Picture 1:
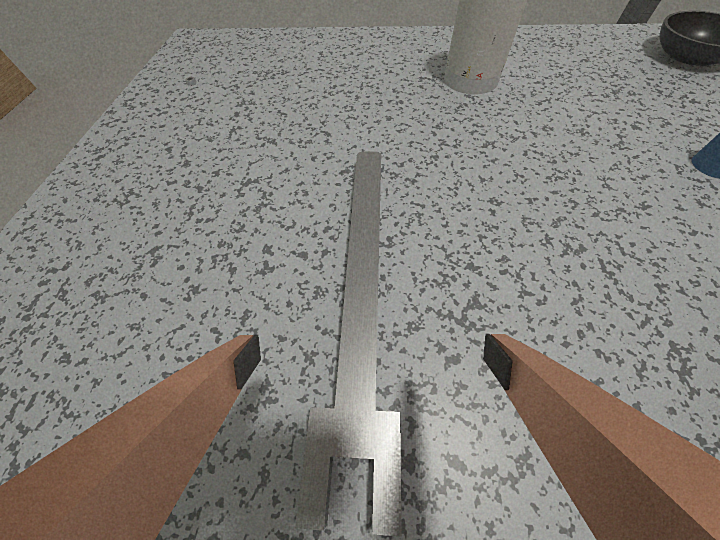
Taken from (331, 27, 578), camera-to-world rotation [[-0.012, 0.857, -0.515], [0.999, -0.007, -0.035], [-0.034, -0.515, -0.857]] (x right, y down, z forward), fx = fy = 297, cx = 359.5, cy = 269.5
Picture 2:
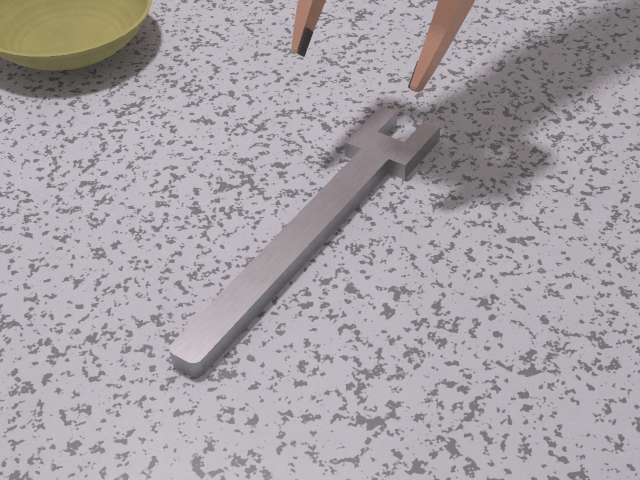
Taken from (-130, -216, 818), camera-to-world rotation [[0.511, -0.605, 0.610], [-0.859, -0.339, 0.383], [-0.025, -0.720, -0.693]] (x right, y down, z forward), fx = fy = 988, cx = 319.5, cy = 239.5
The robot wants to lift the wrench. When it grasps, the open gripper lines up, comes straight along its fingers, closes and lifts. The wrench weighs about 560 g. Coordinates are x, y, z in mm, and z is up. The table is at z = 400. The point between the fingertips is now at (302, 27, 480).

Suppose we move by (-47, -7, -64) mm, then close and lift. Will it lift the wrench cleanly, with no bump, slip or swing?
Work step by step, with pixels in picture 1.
Open fingertips: (297, 300) and (421, 299)
Their height above the table: 16 mm
Way in: clear.
Between the pads: nothing. They close 1 mm to the side of it.
Answer: No.

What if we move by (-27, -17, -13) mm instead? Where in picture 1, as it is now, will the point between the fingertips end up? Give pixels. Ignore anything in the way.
(330, 290)

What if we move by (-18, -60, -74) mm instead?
(266, 353)
